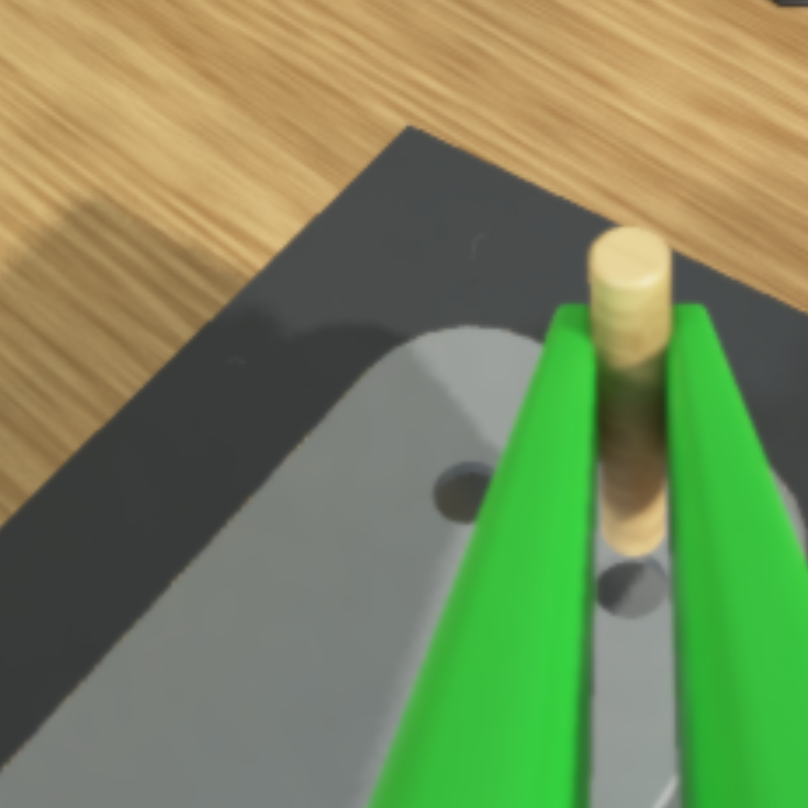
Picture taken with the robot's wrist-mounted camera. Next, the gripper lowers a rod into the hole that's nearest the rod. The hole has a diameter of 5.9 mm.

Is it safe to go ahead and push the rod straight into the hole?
Yes. It's lined up and straight, so slide it straight in.

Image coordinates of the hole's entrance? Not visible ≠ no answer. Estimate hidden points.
(630, 584)

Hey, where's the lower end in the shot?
(633, 530)

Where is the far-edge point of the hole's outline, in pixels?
(629, 550)

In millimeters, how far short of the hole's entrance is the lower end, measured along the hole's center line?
8.4 mm

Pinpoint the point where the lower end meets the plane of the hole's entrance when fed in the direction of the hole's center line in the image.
(634, 584)

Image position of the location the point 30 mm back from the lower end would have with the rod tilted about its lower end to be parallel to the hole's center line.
(629, 264)

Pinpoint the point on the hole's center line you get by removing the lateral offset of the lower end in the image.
(629, 530)
